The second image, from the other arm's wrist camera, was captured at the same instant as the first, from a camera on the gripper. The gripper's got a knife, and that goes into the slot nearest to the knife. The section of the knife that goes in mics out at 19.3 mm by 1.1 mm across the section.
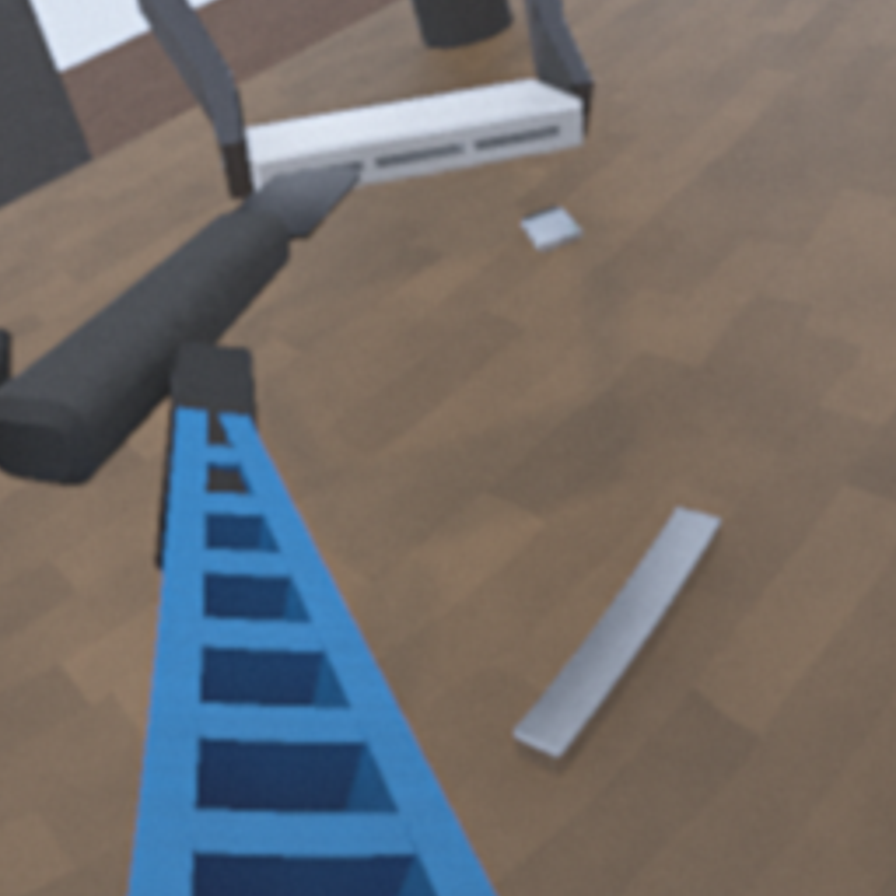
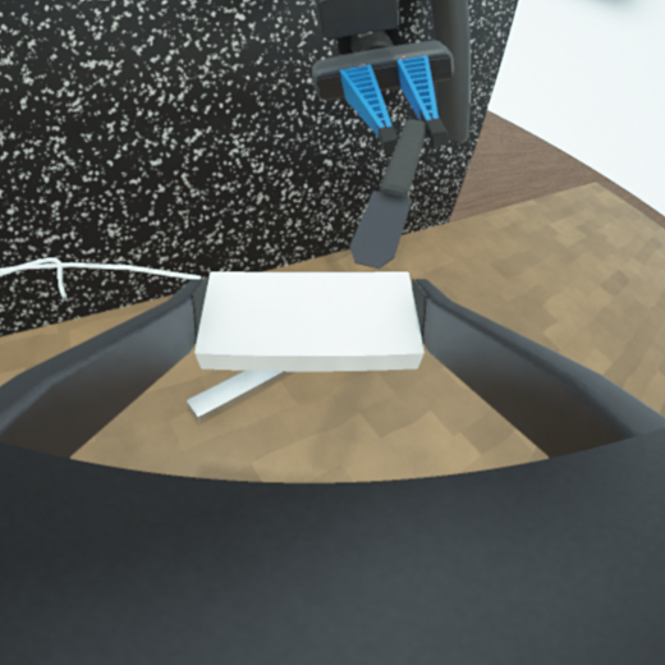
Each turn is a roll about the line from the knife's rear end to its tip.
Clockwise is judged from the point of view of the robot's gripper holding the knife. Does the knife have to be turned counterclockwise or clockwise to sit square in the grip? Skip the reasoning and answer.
Clockwise

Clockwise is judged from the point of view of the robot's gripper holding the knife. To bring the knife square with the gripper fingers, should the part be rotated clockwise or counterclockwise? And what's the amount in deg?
12 degrees clockwise

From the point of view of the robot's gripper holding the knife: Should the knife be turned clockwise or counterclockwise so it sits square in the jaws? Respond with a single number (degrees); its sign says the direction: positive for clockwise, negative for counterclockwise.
12

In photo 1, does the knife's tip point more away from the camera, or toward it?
Away

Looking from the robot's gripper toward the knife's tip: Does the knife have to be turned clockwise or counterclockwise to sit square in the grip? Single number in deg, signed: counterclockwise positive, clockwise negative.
-12
